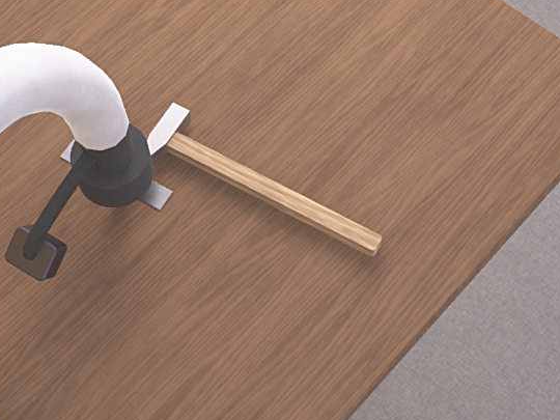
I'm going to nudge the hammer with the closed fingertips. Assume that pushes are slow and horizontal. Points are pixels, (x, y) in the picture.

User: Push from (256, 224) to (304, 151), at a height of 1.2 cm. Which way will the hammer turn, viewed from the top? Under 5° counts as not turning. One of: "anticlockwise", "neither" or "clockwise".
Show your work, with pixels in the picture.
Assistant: In the picture, it goes mostly up.
The center of mass is at (182, 144).
The push's line passes right of the center of mass.
Pushing up, right of the center of mass, turns it counterclockwise.
Answer: anticlockwise
